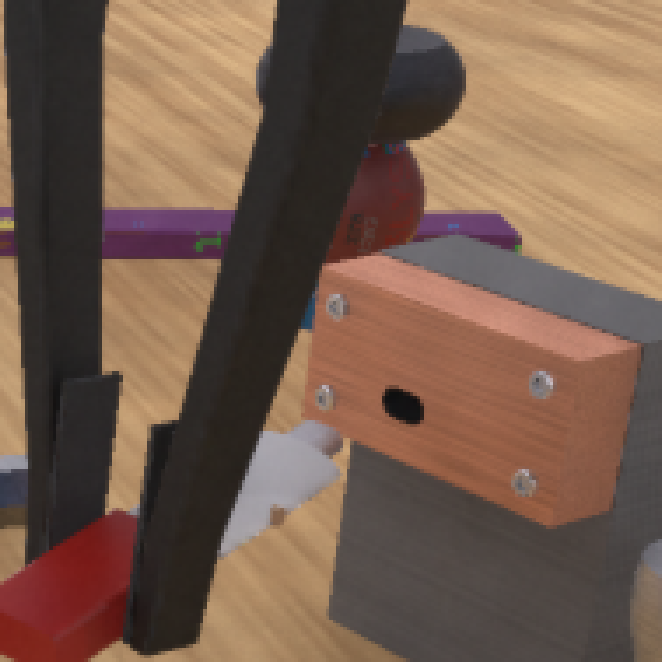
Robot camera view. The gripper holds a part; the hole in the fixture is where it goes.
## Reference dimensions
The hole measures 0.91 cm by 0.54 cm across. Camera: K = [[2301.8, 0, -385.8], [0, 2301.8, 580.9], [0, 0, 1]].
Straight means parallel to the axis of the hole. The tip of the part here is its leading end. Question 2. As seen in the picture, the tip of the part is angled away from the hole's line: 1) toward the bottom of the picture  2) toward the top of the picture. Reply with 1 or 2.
2
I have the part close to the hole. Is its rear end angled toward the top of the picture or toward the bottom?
Bottom
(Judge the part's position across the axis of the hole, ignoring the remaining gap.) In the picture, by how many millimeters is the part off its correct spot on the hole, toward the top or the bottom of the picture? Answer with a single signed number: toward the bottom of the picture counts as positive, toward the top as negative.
+1.5 mm
